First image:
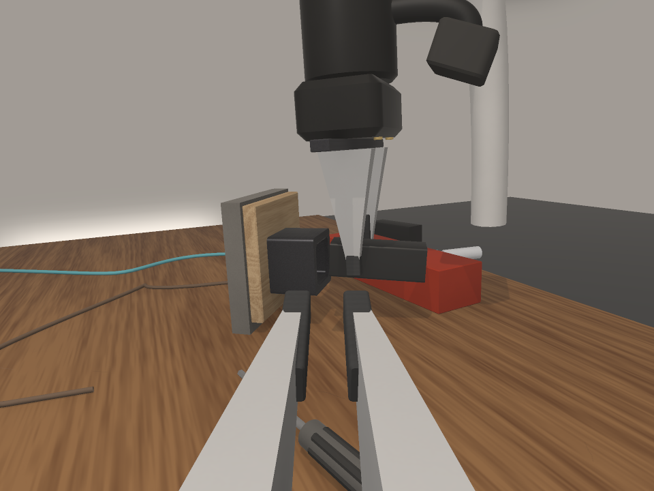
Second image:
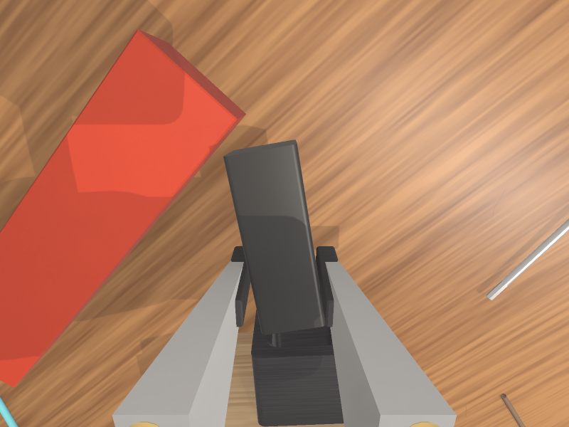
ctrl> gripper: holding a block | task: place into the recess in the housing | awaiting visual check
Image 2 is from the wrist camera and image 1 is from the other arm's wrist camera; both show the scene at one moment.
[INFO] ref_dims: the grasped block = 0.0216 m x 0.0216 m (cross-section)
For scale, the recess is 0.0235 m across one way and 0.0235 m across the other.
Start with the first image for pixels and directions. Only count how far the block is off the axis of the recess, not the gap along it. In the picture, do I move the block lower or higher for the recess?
Move it lower in the picture.
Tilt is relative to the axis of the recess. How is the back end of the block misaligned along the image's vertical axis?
Tilted down
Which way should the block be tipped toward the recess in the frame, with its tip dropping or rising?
dropping
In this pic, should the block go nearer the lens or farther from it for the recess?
Nearer
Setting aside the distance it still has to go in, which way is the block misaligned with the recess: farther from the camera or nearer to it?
Farther
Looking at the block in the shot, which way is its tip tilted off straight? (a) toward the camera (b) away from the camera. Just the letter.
a
